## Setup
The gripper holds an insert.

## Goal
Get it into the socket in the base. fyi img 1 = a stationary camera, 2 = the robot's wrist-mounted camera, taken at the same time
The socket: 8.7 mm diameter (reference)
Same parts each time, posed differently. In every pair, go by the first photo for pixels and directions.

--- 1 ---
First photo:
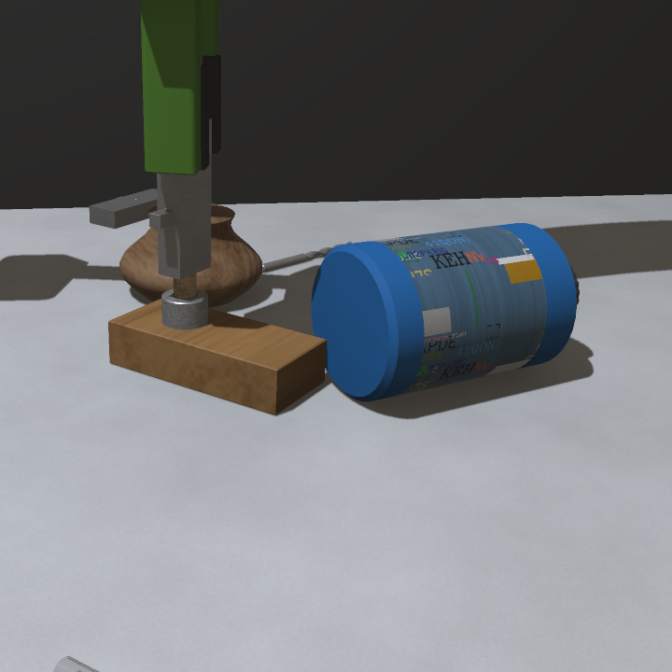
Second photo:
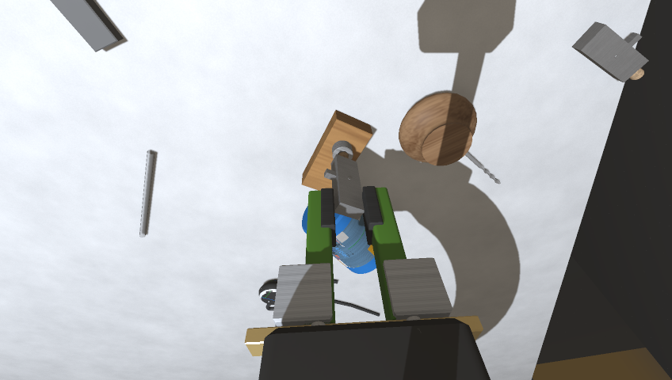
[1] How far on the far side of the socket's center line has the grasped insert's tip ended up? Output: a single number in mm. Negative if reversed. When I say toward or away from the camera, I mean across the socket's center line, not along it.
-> 0.3
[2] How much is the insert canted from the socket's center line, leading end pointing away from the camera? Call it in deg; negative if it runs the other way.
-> 0.0
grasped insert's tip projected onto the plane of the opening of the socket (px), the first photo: [184, 294]

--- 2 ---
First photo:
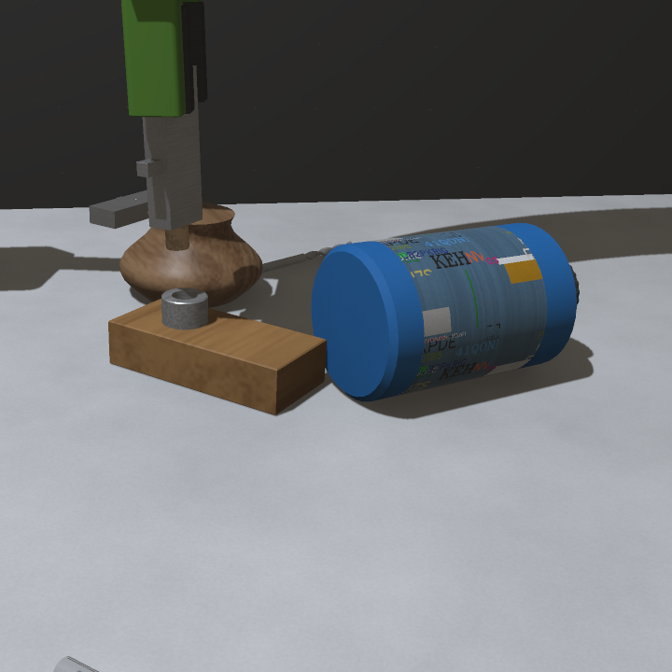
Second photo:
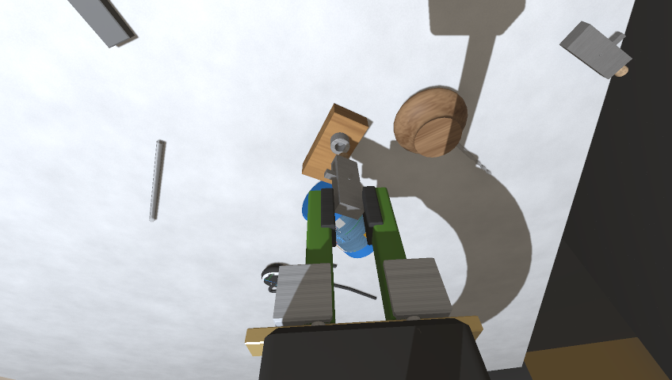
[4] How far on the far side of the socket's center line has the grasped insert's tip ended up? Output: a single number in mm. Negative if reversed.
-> 2.1
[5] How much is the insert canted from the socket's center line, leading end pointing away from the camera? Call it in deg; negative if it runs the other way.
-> -1.2
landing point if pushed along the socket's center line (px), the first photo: [178, 293]
